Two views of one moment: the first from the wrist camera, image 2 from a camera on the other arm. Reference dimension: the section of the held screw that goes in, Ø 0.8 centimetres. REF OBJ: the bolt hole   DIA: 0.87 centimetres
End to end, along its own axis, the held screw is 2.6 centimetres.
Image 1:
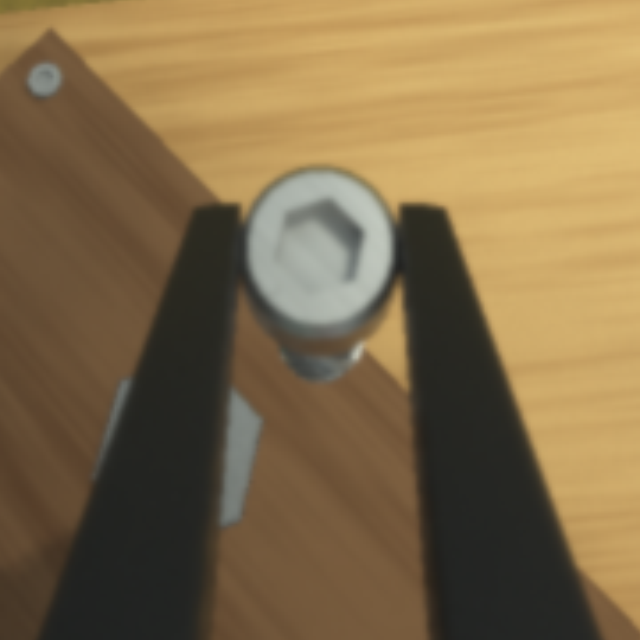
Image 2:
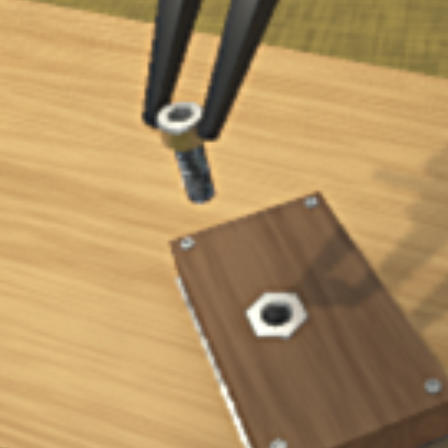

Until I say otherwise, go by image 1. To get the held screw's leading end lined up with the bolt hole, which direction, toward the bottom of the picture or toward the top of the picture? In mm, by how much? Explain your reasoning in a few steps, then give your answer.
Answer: Tip at [319, 334], bolt hole at [177, 447]
Gap along the axis ≈ 45.4 mm
Pushed straight in, it lands at [325, 425]
Its miss has a component of 21.7 px toward the top of the picture
Scale that way ≈ 10.08 px/mm
Offset = 21.7 / 10.08 = 2.2 mm
Answer: 2.2 mm down
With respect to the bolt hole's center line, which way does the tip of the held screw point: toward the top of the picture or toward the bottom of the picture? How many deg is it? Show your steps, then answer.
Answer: Tip at [319, 334]
20 mm back along its center line: [319, 268]
If it were straight, that would be at [316, 275]
The difference has a component of 7.3 px toward the top of the picture
At about 13.77 px/mm, that's 7.3 / 13.77 = 0.5 mm
Its tail end leans asin(0.5 / 20) = 1° that way, so its tip points toward the bottom of the picture
Answer: 1° down
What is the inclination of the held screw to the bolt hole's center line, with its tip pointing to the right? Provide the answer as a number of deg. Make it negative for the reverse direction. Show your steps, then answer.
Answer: Tip at [319, 334]
20 mm back along its center line: [319, 268]
If it were straight, that would be at [316, 275]
The difference has a component of 3.4 px to the right
At about 12.73 px/mm, that's 3.4 / 12.73 = 0.3 mm
Its tail end leans asin(0.3 / 20) = 1° that way, so its tip points to the left
Answer: -1
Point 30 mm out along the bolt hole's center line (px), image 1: [148, 396]
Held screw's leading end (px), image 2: [201, 195]
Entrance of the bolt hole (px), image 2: [276, 313]
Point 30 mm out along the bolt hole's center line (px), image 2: [266, 245]
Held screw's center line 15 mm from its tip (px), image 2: [189, 150]
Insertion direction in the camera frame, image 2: [0.09, 0.63, 0.77]
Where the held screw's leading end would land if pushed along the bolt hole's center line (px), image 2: [226, 303]
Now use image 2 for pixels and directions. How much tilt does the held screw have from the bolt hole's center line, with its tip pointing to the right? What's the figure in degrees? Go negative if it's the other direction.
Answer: 1
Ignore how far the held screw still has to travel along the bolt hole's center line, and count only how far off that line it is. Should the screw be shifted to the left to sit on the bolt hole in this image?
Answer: No
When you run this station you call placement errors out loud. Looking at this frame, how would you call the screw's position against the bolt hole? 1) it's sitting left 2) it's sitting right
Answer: 1
